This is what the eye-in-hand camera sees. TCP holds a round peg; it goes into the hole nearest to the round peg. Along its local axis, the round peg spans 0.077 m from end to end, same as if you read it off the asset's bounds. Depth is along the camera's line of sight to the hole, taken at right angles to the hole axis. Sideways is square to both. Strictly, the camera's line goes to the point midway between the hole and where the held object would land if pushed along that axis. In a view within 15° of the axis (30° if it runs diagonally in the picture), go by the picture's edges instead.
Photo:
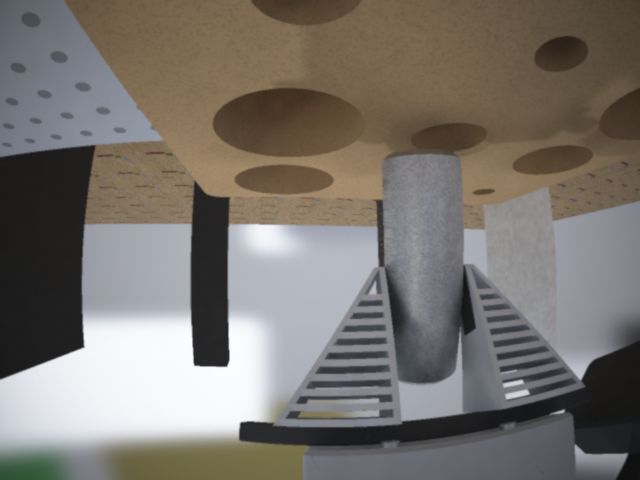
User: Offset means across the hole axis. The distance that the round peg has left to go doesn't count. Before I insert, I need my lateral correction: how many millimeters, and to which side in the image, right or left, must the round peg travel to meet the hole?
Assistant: 11.1 mm, right
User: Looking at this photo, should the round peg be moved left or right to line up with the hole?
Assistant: It should be moved right.
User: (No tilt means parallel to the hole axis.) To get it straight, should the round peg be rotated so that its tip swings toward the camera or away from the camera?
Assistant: Away from the camera
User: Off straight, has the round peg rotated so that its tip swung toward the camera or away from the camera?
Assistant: Toward the camera
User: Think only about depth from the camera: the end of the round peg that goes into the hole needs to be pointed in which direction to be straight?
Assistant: Away from the camera
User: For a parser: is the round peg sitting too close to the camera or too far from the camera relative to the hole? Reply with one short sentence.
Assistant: It is too close to the camera.
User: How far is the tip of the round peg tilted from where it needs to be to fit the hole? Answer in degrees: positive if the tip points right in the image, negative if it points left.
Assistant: +3°
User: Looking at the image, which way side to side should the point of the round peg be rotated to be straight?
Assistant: Left
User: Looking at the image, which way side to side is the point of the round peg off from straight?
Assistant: Right
